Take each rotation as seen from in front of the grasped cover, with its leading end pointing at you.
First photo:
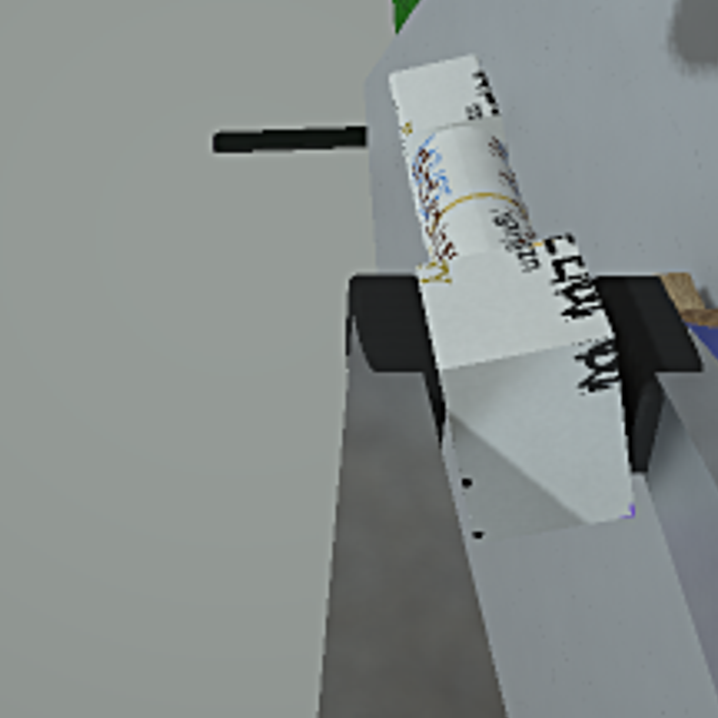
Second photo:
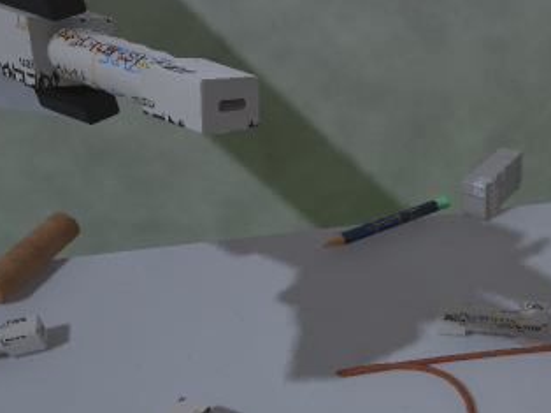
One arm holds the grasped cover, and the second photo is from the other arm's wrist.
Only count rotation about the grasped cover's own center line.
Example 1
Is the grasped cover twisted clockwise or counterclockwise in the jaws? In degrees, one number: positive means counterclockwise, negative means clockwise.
-14

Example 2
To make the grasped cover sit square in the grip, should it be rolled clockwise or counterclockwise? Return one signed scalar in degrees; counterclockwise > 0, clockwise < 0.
14
